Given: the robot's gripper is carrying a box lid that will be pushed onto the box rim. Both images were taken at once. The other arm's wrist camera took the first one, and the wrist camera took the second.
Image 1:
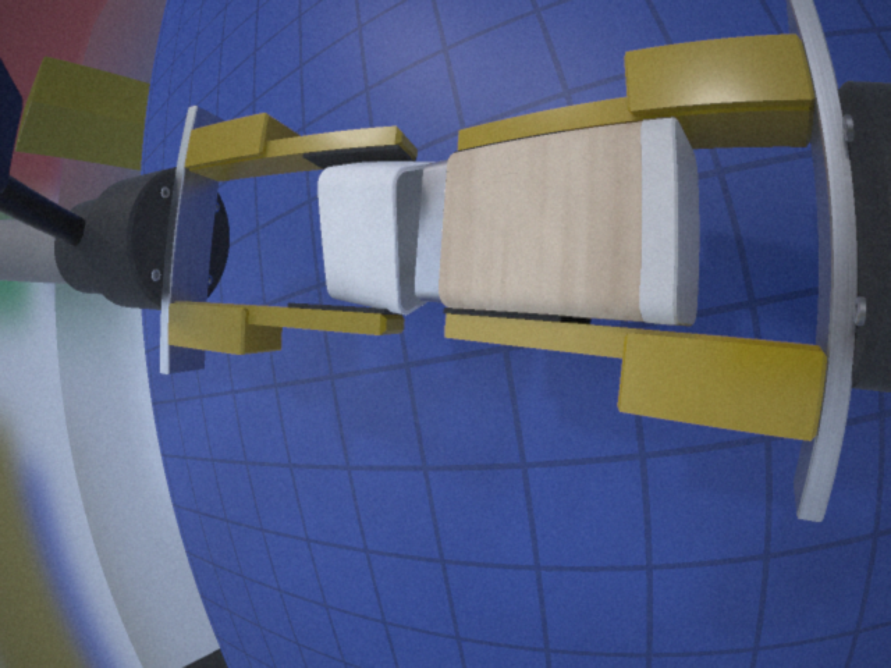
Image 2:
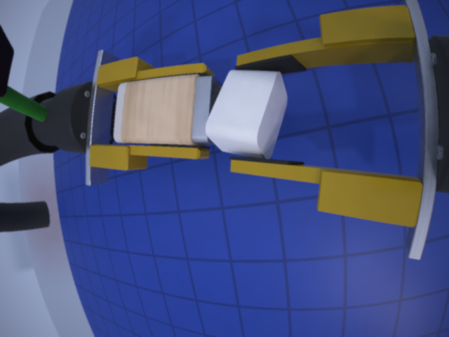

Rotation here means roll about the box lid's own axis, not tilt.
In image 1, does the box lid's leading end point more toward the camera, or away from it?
Toward
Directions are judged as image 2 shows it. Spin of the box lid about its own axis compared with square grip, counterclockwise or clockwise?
Clockwise
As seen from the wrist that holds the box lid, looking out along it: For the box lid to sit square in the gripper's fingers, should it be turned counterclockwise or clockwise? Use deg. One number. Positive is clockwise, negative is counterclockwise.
-22
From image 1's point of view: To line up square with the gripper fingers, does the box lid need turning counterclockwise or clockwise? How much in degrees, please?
22° clockwise
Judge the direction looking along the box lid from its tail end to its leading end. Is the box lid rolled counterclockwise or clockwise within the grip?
Clockwise
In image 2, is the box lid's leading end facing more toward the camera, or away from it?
Away
